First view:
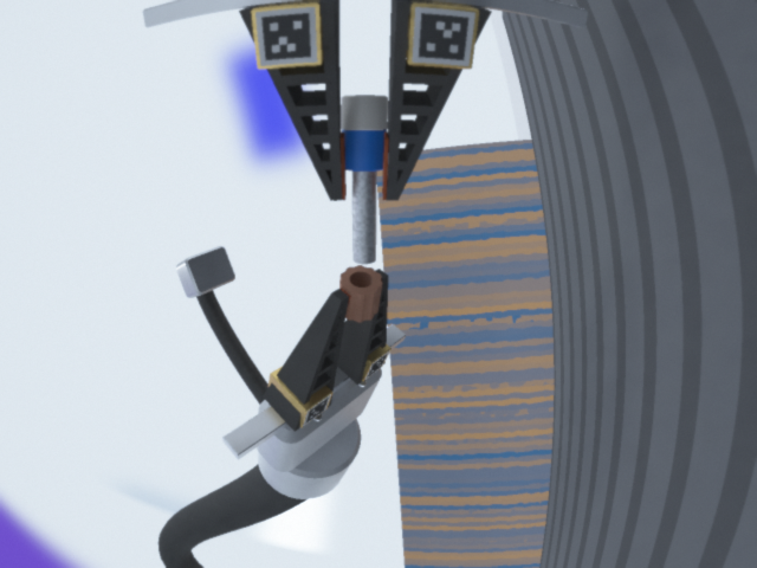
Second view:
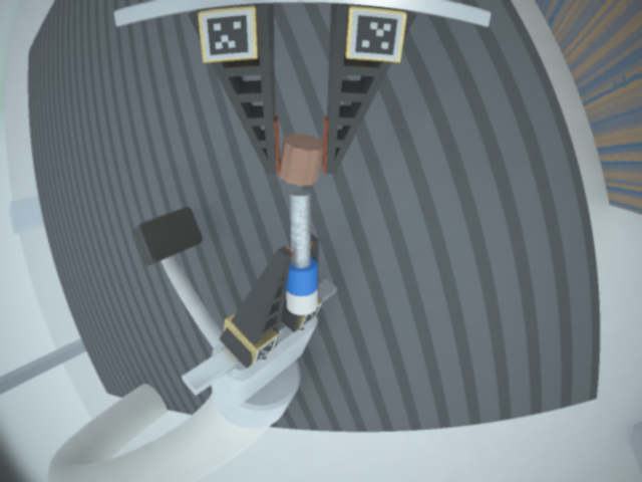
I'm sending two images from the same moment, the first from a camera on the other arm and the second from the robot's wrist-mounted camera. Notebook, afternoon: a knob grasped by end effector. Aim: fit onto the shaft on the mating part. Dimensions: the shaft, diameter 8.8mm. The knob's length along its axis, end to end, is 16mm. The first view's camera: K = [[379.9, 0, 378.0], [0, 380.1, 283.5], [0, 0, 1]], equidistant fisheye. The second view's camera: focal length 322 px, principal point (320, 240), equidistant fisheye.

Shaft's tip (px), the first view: (364, 259)
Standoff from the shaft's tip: 8.3 mm
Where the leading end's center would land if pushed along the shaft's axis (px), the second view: (298, 194)
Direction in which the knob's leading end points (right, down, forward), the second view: [-0.20, 0.75, 0.64]
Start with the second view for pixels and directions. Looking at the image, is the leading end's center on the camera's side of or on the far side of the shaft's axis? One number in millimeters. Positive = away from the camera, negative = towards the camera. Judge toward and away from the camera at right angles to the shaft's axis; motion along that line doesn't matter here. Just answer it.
-1.1
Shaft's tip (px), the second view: (300, 193)
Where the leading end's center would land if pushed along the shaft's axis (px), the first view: (360, 259)
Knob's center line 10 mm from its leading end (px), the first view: (359, 297)
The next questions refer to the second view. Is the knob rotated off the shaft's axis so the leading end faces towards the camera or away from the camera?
Away
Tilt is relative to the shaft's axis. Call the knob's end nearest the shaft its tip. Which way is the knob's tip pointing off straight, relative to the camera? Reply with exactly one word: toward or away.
away
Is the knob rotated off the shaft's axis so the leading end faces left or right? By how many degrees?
9.8° left
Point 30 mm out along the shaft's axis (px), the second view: (299, 123)
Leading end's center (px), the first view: (361, 279)
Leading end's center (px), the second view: (298, 175)
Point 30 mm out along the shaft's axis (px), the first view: (365, 326)
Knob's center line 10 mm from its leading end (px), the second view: (302, 154)
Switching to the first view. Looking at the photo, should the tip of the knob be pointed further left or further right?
It should be pointed further left.
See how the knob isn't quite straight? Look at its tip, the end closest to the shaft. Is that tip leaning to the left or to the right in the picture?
Right
